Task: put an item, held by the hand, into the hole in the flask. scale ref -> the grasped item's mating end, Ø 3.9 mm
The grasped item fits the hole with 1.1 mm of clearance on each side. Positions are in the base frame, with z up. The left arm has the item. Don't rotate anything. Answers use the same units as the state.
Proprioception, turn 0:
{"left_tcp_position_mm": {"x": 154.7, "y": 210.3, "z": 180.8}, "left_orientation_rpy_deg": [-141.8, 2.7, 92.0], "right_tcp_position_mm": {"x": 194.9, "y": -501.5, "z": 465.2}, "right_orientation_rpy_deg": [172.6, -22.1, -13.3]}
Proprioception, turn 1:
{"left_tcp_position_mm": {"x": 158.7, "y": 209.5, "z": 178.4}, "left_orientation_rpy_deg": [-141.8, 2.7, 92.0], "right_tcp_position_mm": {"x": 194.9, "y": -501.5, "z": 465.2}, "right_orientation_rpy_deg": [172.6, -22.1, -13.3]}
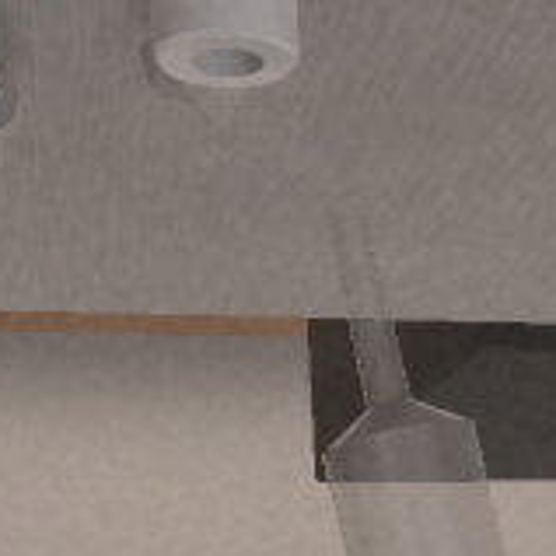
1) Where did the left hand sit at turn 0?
{"x": 154.7, "y": 210.3, "z": 180.8}
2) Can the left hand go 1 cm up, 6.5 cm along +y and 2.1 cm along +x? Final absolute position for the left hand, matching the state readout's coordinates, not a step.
{"x": 179.7, "y": 274.5, "z": 188.4}
